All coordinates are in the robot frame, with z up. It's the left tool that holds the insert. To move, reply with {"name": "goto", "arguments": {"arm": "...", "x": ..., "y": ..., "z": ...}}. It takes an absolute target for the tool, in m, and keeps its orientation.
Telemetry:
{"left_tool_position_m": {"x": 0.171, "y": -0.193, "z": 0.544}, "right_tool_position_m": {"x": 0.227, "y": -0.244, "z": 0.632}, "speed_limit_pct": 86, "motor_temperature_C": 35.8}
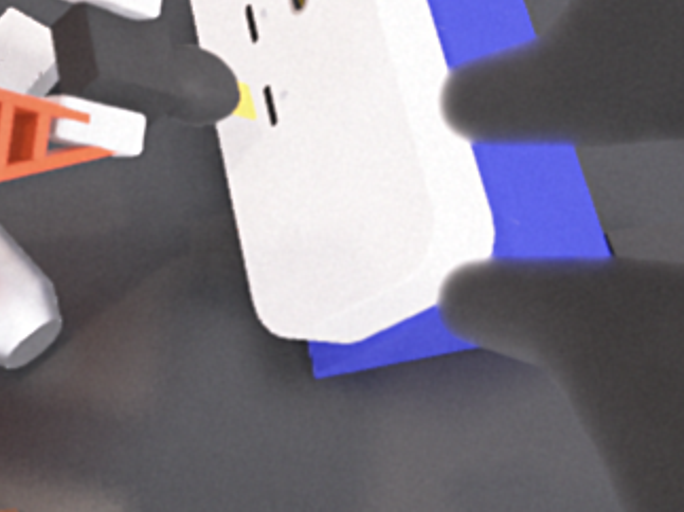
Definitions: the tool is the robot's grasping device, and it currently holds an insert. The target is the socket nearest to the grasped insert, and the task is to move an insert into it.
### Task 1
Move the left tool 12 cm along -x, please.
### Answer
{"name": "goto", "arguments": {"arm": "left", "x": 0.051, "y": -0.193, "z": 0.544}}
